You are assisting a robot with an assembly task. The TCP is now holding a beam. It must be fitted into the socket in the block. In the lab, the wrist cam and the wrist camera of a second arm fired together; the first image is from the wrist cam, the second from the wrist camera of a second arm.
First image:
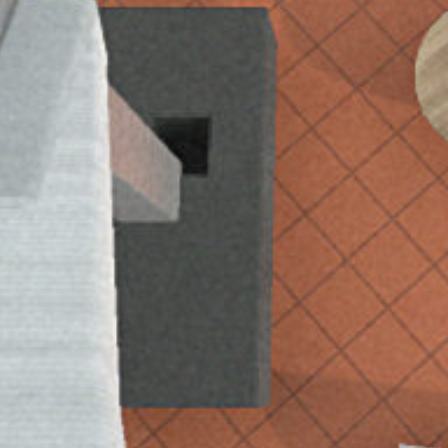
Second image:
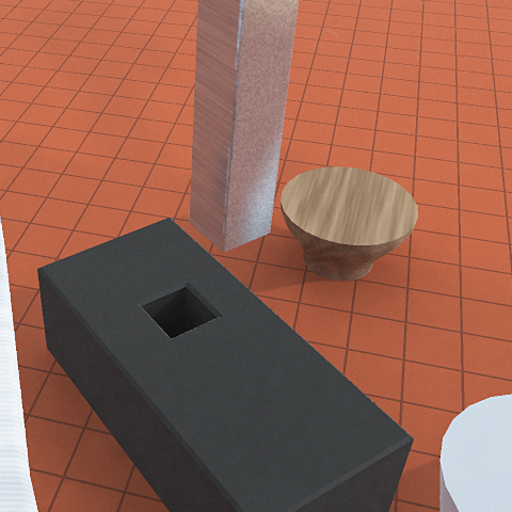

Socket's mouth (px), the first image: (178, 145)
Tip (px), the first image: (148, 190)
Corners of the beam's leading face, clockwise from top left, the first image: (119, 160), (180, 160), (178, 221), (116, 221)
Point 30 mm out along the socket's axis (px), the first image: (148, 109)
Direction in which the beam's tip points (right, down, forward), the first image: [0.00, 0.23, 0.97]
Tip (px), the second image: (229, 226)
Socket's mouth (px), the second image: (178, 309)
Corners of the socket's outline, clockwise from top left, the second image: (141, 303), (186, 284), (217, 314), (171, 336)
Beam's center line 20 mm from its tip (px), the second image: (238, 119)
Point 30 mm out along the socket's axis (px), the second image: (182, 184)
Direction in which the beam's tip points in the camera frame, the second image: [0.01, 0.76, 0.65]
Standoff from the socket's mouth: 2.9 cm
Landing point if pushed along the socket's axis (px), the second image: (219, 348)
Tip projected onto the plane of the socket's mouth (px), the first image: (178, 214)
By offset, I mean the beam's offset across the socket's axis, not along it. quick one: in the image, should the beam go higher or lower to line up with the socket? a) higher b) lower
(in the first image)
a
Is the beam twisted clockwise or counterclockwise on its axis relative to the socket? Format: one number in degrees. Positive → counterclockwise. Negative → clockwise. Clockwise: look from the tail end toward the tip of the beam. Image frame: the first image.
0
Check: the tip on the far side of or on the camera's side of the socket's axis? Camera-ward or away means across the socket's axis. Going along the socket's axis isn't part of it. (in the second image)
Camera's side
